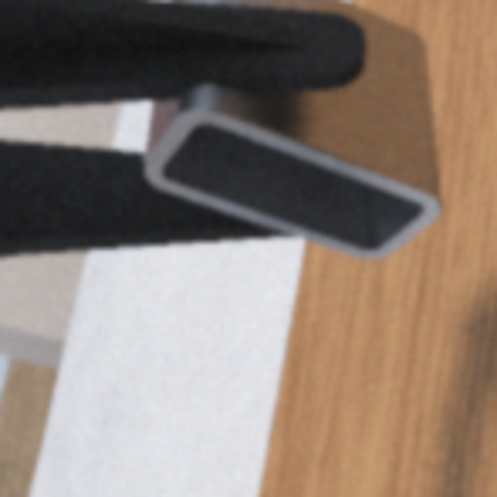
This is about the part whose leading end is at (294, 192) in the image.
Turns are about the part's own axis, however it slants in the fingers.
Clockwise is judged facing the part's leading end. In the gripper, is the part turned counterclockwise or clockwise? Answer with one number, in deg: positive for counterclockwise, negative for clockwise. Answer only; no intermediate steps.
-30
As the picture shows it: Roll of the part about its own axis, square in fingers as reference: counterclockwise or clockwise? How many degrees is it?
30 degrees clockwise
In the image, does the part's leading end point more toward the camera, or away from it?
toward
